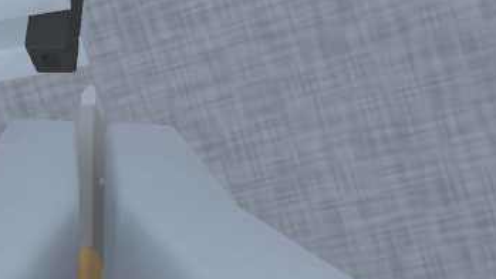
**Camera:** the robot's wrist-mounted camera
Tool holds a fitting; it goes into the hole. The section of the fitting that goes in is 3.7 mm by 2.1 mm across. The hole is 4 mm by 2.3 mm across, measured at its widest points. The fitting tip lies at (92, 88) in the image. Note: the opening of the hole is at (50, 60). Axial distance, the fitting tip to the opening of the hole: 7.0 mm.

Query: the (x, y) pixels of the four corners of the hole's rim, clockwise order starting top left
(40, 54), (55, 54), (60, 67), (46, 67)
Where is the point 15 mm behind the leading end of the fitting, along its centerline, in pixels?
(90, 185)
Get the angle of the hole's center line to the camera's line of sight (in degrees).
60.8
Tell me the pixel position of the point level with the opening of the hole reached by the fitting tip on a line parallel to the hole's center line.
(96, 45)
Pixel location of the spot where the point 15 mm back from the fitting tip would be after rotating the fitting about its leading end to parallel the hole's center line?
(83, 190)
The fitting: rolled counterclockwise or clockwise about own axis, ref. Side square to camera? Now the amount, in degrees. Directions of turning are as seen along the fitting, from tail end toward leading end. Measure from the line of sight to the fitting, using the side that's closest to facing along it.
16.6 degrees counterclockwise
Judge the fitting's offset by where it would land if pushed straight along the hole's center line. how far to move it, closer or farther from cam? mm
farther, 6.0 mm
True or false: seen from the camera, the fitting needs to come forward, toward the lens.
False
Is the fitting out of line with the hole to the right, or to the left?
right
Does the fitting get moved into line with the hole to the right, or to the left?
left
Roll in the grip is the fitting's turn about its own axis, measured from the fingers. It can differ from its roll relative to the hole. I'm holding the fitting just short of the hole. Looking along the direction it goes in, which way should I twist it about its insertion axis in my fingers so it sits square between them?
Clockwise
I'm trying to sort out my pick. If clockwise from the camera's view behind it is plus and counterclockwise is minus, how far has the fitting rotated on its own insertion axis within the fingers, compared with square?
-19.0°
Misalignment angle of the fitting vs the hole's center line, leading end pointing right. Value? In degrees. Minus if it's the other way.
-3.2
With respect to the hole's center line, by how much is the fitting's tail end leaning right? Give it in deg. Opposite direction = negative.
3.2
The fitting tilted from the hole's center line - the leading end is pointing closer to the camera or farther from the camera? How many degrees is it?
7.2 degrees farther
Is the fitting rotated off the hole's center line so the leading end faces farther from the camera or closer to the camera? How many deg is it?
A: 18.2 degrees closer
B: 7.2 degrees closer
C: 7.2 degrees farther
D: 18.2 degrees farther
C
